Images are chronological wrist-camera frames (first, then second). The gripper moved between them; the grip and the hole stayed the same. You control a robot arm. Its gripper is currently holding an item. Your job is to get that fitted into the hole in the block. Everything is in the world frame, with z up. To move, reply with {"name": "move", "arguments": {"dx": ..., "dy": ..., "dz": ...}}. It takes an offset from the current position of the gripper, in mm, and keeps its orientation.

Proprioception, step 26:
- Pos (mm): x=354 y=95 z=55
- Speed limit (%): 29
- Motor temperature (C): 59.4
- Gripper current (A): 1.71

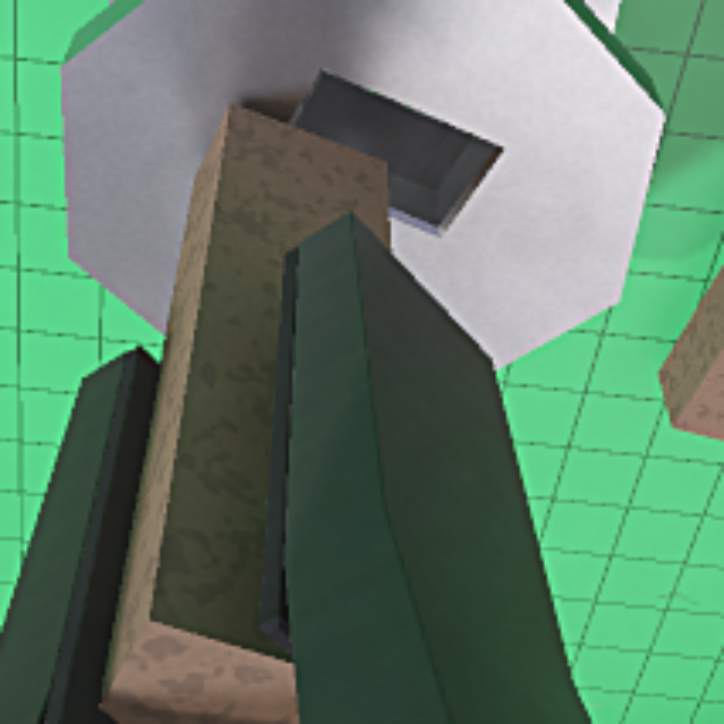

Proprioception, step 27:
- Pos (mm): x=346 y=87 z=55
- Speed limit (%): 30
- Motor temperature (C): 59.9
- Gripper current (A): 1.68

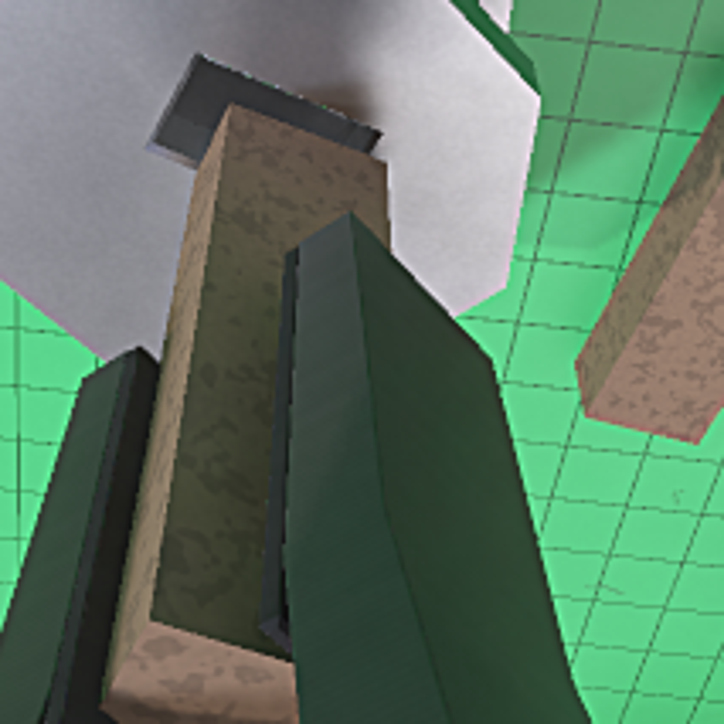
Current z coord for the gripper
55
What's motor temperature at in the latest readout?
59.9 C
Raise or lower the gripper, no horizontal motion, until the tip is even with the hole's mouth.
{"name": "move", "arguments": {"dx": 0, "dy": 0, "dz": -1}}
